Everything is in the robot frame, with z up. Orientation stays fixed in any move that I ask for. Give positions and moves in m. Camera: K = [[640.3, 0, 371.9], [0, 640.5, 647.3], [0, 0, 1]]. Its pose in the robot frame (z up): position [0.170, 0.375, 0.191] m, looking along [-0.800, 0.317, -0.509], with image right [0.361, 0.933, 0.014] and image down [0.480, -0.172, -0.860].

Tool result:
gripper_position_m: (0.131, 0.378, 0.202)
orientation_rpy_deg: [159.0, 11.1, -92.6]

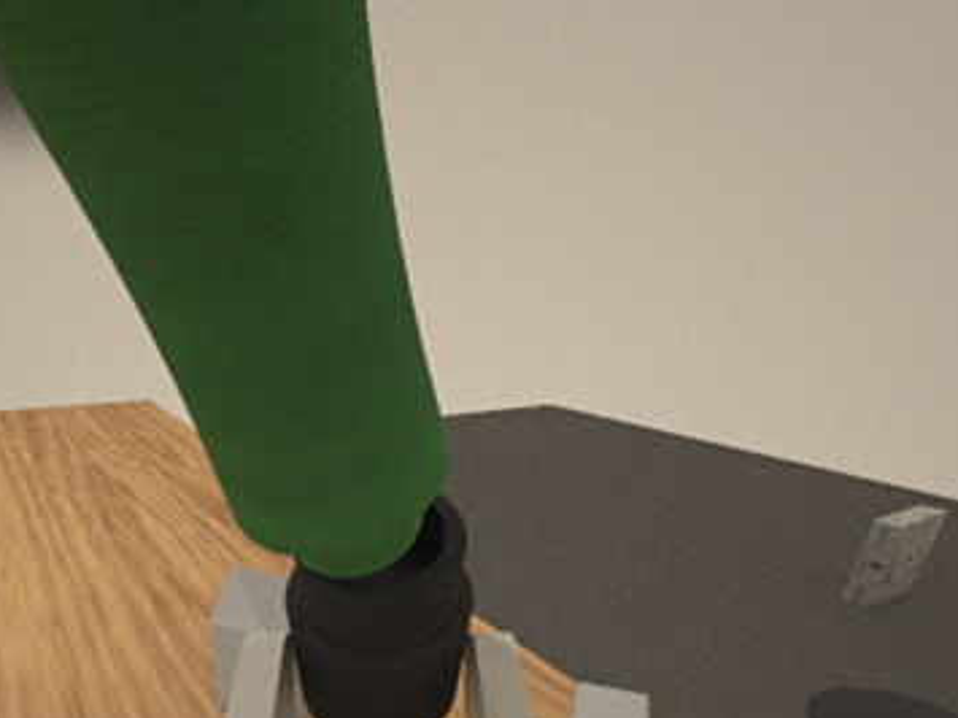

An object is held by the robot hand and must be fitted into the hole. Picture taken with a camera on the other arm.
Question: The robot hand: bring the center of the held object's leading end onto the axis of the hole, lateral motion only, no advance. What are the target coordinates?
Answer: (0.131, 0.380, 0.202)

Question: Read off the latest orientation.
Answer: [159.0, 11.1, -92.6]
